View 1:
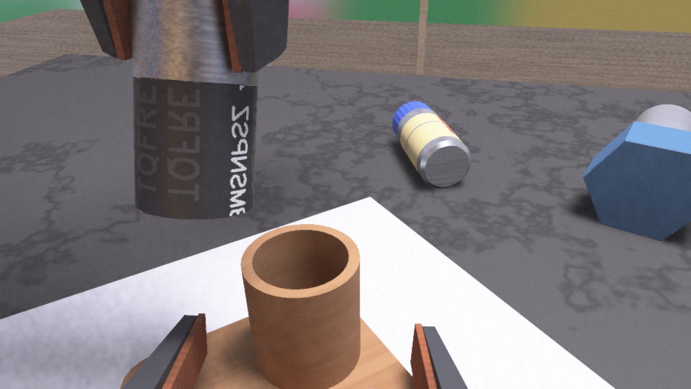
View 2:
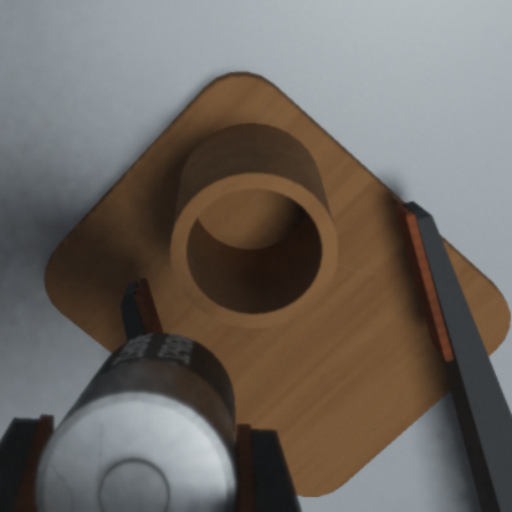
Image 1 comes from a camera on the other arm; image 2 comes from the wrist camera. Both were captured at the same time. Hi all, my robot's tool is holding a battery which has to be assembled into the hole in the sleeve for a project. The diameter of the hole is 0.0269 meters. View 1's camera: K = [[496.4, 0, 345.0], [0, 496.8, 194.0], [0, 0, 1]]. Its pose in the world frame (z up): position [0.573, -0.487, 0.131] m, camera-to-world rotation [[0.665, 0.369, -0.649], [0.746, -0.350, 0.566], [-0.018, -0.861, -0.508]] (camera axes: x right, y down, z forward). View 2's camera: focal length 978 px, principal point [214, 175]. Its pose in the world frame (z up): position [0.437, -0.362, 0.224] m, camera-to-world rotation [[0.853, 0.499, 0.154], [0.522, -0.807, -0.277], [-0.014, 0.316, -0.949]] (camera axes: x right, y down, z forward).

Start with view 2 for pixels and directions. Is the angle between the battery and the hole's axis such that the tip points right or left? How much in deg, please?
right, 1°
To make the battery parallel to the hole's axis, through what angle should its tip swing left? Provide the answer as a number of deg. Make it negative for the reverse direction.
1
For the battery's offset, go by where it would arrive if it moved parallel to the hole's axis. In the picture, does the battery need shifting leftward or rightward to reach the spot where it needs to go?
It needs shifting rightward.
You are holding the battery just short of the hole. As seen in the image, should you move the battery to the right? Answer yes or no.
Yes
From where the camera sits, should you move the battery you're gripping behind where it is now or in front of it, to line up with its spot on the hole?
In front
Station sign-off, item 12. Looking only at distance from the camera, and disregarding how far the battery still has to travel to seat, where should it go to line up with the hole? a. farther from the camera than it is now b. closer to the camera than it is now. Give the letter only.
b
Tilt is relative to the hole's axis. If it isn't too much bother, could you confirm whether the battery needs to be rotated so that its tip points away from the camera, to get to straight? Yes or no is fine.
No
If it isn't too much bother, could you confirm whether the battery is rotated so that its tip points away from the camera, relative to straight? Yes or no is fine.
Yes
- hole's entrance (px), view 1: [300, 257]
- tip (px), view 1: [196, 205]
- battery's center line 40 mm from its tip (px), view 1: [197, 23]
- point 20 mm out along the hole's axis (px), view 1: [295, 195]
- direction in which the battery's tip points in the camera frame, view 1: [-0.07, 0.97, 0.21]
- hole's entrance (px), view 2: [254, 252]
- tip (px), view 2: [162, 405]
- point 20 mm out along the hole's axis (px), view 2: [257, 296]
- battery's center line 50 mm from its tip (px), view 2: [135, 492]
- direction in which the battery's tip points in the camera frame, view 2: [0.02, 0.01, 1.00]
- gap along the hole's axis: 2.55 cm
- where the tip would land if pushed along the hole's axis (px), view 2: [170, 337]
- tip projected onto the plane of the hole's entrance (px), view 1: [213, 289]
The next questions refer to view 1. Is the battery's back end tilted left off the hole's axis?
no
